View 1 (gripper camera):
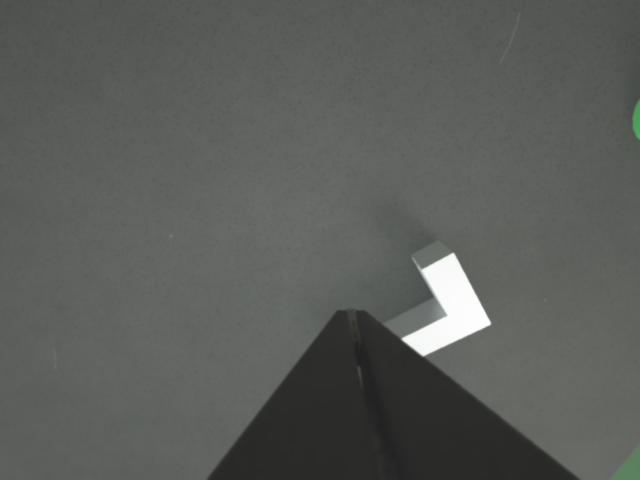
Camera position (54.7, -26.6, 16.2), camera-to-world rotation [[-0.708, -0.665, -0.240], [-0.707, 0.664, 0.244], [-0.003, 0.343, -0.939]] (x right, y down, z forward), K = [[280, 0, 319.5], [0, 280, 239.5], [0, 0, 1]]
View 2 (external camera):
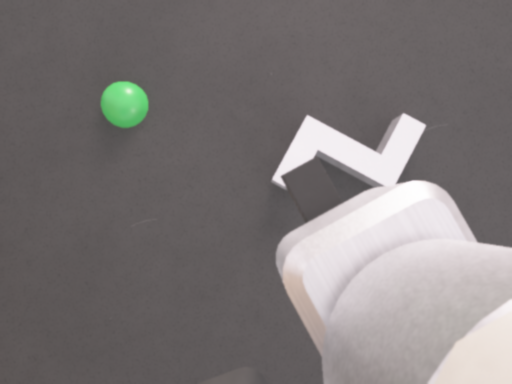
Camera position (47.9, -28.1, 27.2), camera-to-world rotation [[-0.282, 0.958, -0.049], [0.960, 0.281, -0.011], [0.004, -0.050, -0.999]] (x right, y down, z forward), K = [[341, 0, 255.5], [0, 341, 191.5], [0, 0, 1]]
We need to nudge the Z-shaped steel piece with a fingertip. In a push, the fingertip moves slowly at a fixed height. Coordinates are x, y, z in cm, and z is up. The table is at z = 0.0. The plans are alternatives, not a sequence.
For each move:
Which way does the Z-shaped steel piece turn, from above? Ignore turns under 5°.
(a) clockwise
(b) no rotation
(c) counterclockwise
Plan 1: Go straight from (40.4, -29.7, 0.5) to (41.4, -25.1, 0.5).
b
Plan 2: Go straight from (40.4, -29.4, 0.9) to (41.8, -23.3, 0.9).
b
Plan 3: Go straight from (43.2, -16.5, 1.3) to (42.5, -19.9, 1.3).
b
